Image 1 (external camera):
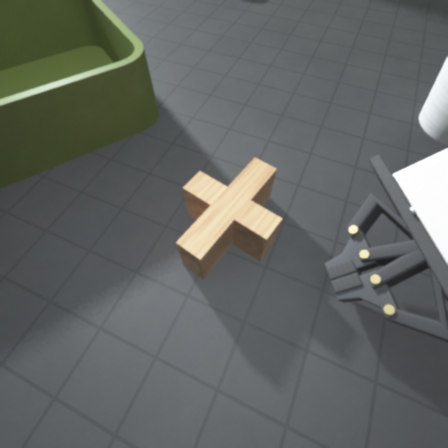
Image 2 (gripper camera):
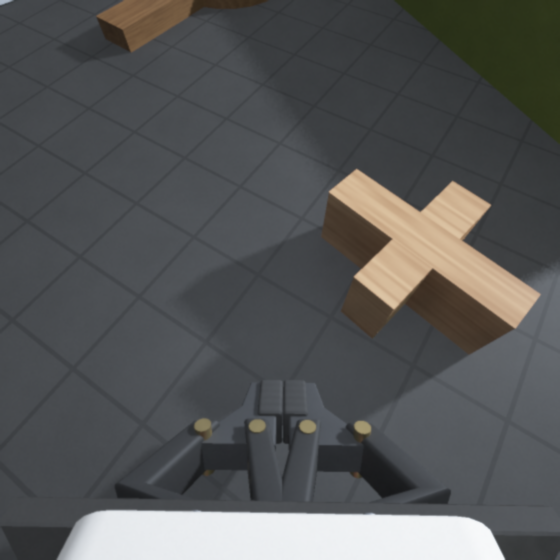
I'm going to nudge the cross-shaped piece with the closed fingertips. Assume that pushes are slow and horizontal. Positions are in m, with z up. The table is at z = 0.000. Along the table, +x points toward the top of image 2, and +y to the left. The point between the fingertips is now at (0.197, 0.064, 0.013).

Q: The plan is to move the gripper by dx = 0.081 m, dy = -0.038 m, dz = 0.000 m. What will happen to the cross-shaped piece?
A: It slides, and turns clockwise by about 45° (seen from above).

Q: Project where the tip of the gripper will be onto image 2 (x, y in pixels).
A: (367, 205)
